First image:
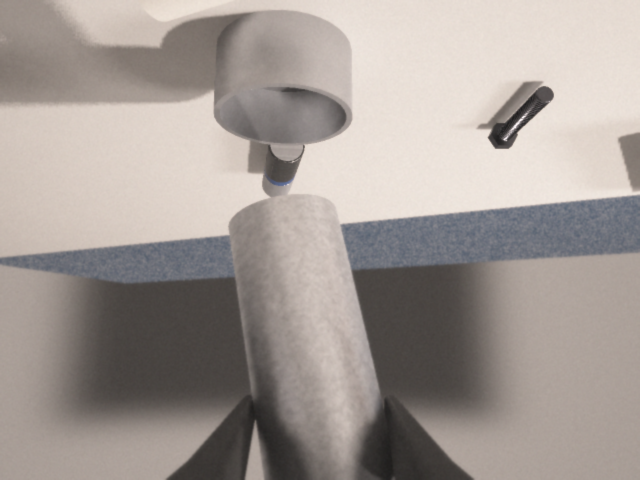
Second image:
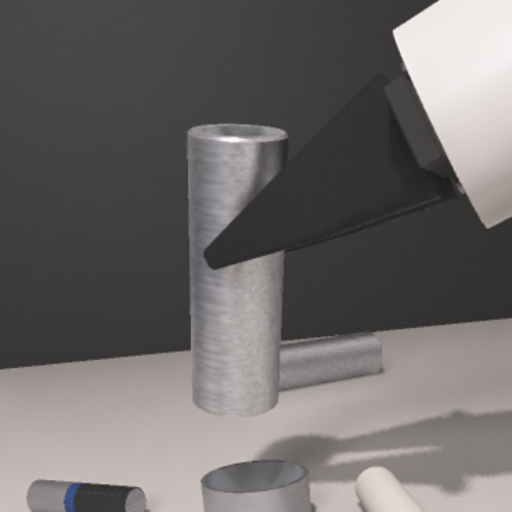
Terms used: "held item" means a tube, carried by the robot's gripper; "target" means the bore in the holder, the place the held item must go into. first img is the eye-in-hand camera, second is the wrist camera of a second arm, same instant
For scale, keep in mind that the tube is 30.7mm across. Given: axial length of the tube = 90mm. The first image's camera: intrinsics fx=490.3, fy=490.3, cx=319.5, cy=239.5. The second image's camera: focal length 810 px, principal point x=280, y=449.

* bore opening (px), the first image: x=283, y=118
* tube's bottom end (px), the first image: x=283, y=221
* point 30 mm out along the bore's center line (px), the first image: x=282, y=220
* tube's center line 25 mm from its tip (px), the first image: x=299, y=305
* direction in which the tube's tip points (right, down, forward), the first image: [-0.20, -0.91, 0.37]
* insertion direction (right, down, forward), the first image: [0.00, -0.98, 0.20]
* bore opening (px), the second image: x=254, y=475
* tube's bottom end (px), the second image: x=235, y=398
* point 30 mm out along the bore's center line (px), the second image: x=246, y=394
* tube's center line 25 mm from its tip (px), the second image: x=236, y=331
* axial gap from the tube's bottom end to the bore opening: 29.0 mm
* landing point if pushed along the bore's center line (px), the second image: x=243, y=475
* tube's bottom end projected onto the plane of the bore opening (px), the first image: x=284, y=125
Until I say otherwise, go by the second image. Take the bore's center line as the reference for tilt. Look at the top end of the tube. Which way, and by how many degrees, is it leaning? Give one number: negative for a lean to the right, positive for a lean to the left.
-5.9°
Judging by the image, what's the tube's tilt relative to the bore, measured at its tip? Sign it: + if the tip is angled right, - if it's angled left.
-5.9°
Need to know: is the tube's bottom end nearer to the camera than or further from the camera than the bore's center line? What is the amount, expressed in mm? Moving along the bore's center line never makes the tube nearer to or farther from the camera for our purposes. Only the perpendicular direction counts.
1.6 mm further
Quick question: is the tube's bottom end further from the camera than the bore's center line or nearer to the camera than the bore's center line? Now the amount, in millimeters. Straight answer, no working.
1.6 mm further
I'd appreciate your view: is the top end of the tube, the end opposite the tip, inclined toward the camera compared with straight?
Yes
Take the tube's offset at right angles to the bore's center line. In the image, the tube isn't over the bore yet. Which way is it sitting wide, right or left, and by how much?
Left, 4.1 mm
